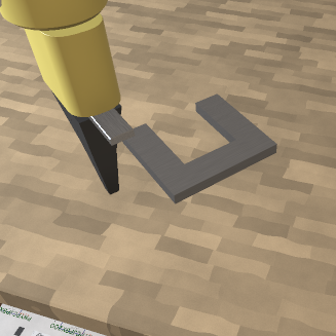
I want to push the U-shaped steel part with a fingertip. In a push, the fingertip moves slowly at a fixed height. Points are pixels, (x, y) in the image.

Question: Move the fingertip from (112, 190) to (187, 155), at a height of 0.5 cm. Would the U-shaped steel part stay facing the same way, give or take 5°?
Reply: Yes.
